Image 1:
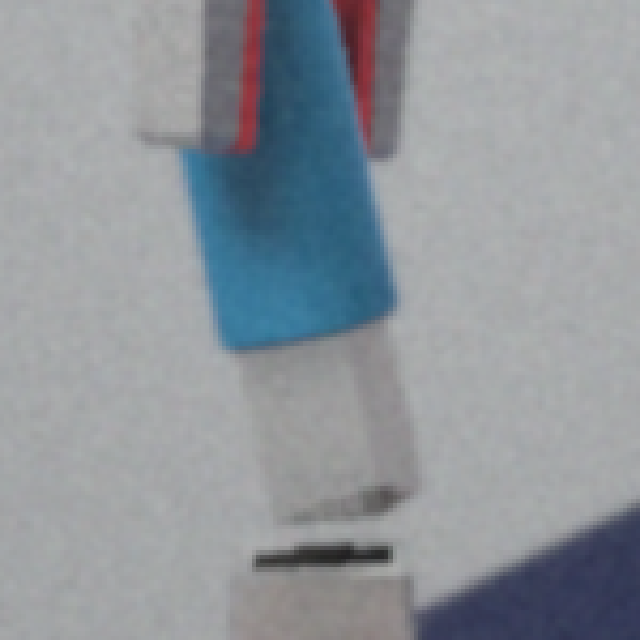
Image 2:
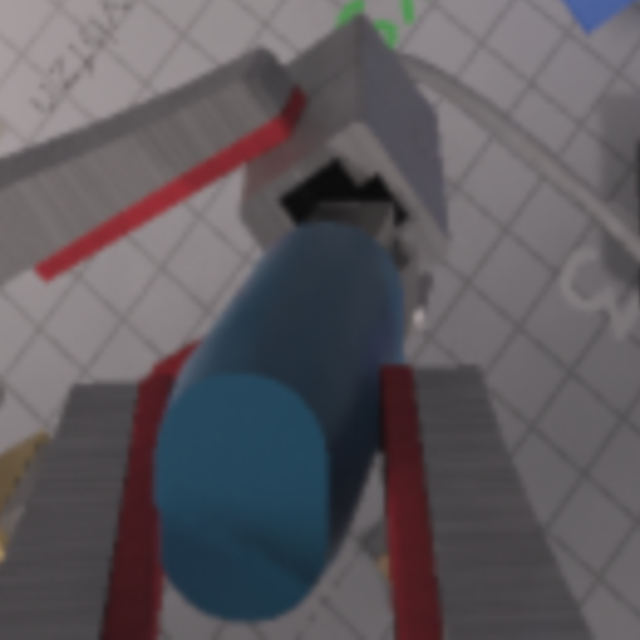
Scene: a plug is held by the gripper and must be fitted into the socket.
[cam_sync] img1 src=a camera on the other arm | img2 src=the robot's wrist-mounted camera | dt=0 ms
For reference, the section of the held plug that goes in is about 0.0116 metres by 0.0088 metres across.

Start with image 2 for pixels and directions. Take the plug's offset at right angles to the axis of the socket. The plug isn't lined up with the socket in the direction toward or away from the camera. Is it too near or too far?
Too far

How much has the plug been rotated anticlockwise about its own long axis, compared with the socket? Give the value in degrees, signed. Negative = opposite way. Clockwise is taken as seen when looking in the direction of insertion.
-34

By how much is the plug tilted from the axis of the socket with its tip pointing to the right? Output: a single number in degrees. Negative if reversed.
9

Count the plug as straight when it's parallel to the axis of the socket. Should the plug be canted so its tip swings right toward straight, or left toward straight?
Left

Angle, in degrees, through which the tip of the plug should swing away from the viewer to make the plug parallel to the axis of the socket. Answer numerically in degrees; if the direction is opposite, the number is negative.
-8

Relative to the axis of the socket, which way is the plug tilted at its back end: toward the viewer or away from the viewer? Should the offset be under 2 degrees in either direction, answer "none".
Toward

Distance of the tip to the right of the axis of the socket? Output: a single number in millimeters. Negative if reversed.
1.3
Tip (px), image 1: [349, 507]
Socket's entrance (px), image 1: [323, 558]
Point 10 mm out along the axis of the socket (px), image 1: [320, 434]
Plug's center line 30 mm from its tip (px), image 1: [273, 160]
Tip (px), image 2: [358, 270]
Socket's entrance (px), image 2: [344, 230]
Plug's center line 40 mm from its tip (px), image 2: [264, 451]
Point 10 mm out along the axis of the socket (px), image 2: [342, 280]
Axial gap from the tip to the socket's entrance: 4.0 mm
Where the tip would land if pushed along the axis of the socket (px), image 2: [358, 250]
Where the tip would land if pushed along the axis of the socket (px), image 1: [350, 557]
